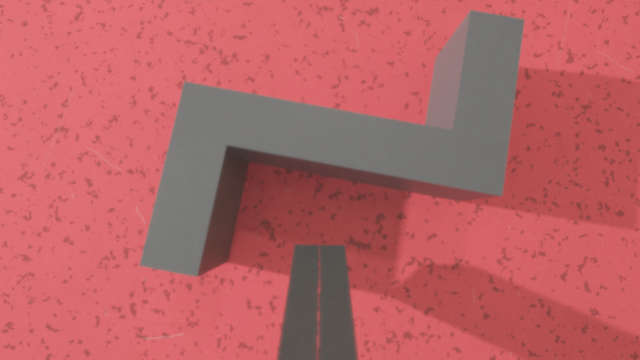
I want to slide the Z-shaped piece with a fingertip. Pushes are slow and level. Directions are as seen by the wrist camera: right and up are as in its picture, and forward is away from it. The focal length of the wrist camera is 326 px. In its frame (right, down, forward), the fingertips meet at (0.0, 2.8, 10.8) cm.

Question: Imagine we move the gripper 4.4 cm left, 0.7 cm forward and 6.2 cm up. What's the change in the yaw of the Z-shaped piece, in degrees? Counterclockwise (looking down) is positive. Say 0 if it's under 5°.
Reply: -27

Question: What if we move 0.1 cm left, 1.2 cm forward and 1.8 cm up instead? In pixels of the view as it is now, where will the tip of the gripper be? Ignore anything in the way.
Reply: (317, 205)

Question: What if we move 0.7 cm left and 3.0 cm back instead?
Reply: (290, 296)

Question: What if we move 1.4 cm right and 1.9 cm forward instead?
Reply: (355, 251)

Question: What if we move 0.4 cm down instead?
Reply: (319, 277)

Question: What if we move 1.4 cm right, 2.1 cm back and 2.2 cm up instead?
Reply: (371, 203)
